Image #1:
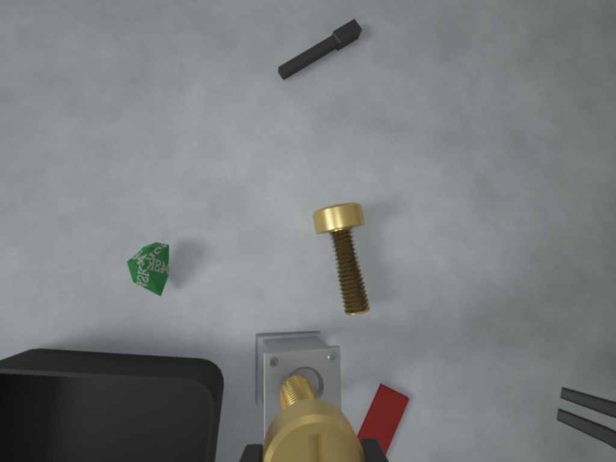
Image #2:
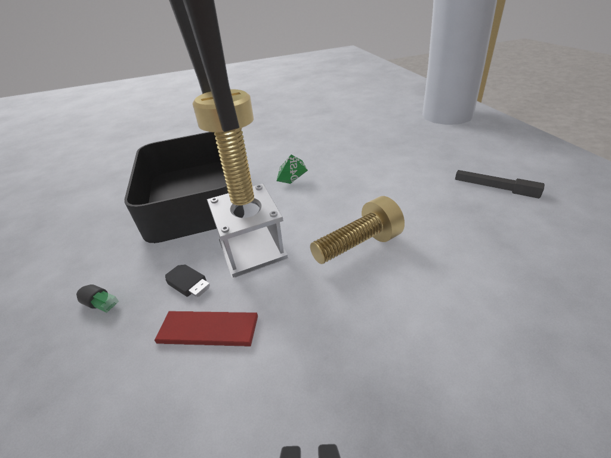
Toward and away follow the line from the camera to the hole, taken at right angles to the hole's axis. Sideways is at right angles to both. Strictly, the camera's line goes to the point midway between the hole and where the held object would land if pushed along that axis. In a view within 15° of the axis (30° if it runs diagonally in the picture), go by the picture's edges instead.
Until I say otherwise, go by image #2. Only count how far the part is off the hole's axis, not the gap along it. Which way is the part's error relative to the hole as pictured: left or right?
Left
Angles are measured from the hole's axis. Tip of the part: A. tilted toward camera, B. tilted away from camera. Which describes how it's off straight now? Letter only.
A
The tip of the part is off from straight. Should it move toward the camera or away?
away
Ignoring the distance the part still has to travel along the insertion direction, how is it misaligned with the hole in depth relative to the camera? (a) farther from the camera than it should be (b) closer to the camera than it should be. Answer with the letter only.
a
